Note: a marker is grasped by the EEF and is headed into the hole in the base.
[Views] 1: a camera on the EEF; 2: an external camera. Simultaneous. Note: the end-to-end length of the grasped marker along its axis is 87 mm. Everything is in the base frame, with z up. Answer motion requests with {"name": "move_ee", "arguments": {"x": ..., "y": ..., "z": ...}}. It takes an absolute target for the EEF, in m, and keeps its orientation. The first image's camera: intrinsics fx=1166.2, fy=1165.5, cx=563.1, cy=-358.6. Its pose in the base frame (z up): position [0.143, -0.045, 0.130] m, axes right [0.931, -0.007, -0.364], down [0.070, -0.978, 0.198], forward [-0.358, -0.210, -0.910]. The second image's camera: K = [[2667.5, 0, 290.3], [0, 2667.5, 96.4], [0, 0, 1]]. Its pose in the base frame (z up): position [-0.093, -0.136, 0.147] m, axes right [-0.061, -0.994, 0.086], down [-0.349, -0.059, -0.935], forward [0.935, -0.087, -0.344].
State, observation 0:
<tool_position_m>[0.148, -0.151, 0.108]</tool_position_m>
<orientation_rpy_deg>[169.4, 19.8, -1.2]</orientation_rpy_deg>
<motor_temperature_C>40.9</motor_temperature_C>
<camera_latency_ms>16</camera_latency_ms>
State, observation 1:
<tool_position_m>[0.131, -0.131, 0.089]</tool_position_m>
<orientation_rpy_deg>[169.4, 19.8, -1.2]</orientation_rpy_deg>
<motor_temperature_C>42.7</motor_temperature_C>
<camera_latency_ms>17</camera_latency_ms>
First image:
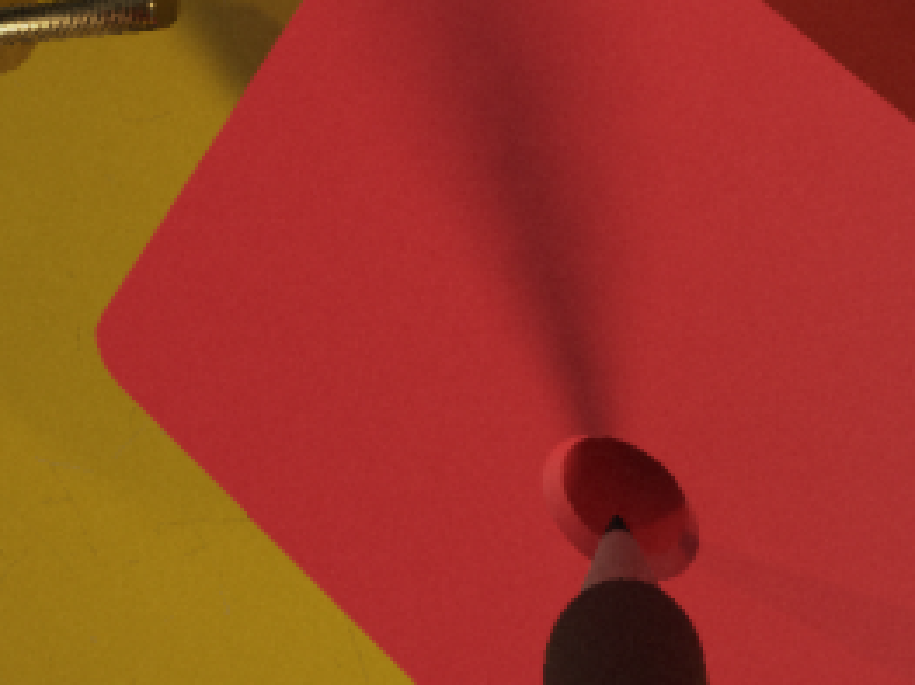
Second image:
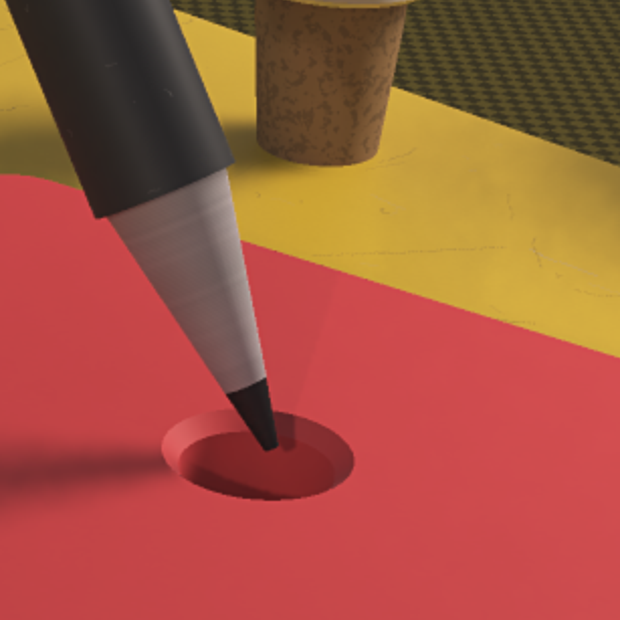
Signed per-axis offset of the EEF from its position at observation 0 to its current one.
[-0.017, 0.020, -0.019]
